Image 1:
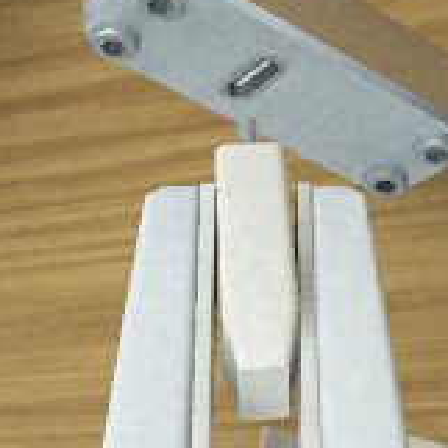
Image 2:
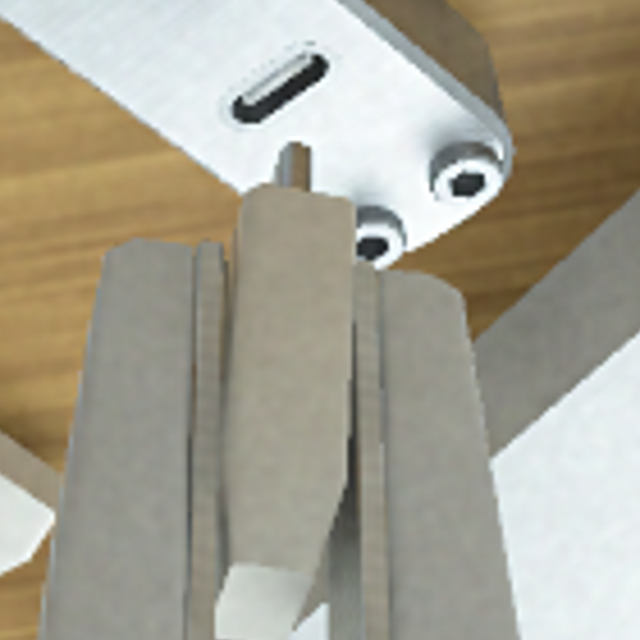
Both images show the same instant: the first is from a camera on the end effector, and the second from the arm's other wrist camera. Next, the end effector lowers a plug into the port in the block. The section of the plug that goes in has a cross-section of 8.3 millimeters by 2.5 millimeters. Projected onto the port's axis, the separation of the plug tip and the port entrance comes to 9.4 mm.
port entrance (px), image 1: [252, 78]
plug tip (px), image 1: [247, 139]
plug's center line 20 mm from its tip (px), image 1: [256, 274]
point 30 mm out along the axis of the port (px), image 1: [232, 290]
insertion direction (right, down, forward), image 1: [0.07, -0.80, 0.60]
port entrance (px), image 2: [279, 88]
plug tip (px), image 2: [289, 175]
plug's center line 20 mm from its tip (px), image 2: [273, 403]
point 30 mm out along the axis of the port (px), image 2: [318, 392]
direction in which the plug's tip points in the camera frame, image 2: [0.06, -0.75, 0.66]
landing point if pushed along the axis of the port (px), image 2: [277, 88]
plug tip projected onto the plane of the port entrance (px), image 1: [252, 78]

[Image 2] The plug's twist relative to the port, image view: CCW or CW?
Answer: CCW

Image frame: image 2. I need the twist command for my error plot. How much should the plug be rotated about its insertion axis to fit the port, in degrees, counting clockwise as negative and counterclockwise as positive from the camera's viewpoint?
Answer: -38°

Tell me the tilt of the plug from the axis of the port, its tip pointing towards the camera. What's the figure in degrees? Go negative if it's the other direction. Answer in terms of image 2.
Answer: 4

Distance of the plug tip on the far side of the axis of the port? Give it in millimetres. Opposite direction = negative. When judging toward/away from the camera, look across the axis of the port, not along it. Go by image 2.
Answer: 0.0

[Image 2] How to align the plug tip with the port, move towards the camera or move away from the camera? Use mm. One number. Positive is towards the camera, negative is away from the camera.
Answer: 0.0

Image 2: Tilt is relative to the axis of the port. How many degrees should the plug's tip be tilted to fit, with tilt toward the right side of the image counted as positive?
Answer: -9°

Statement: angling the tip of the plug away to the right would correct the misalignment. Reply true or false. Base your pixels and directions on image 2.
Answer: false

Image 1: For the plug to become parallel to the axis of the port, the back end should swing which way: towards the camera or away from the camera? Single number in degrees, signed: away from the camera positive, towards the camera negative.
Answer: 7
